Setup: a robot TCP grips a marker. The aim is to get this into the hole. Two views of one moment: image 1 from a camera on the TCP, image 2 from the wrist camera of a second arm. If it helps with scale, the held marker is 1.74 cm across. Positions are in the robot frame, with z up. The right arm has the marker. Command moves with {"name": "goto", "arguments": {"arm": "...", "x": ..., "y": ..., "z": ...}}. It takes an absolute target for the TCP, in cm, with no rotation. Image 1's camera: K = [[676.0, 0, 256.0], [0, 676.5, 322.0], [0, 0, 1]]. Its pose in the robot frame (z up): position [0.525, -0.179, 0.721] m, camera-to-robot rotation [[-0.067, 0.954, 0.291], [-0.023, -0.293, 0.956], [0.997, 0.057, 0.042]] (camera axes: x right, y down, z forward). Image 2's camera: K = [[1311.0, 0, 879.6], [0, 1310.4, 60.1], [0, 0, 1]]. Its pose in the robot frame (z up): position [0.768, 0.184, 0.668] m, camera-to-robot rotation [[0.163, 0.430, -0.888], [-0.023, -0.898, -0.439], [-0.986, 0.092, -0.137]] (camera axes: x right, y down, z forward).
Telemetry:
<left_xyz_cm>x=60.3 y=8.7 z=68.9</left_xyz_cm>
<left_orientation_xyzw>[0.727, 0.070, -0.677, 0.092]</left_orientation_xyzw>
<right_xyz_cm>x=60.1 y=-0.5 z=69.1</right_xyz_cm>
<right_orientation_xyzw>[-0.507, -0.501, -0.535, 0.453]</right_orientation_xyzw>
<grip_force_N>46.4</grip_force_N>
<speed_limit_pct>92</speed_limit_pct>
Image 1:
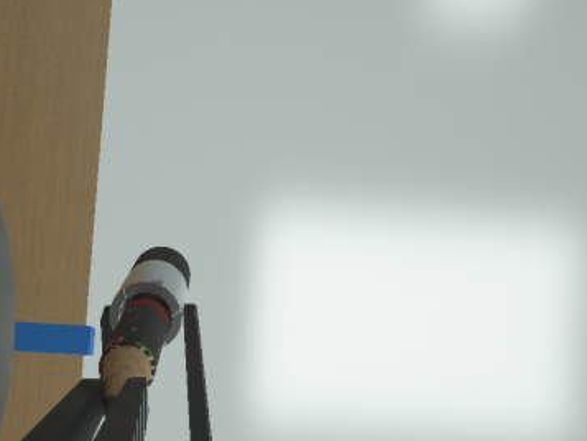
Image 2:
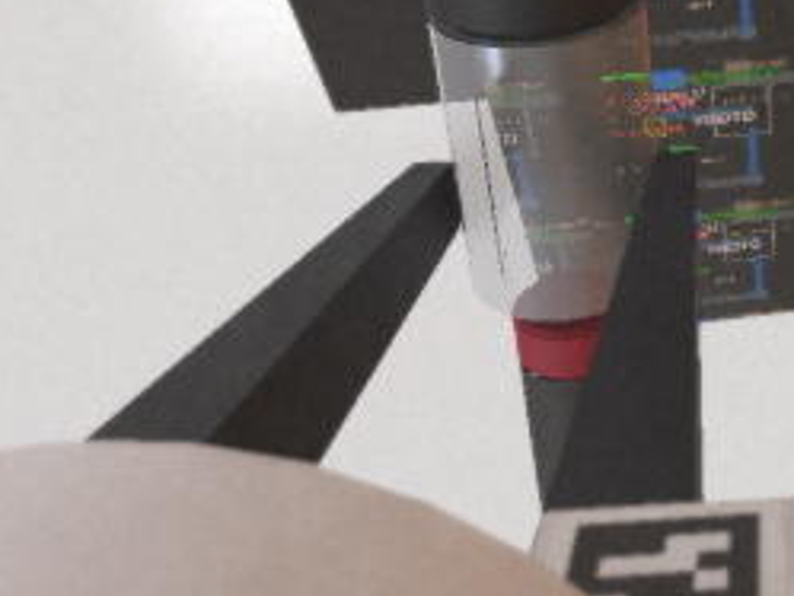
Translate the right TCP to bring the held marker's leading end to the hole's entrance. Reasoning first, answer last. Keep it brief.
Now at x=60.1 y=-0.5 z=69.1
Move by x=0.1 y=0.7 z=-0.1
x: 60.1 + 0.1 = 60.2
y: -0.5 + 0.7 = 0.2
z: 69.1 - 0.1 = 69.0
=> {"name": "goto", "arguments": {"arm": "right", "x": 60.2, "y": 0.2, "z": 69.0}}
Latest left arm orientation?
[0.727, 0.070, -0.677, 0.092]
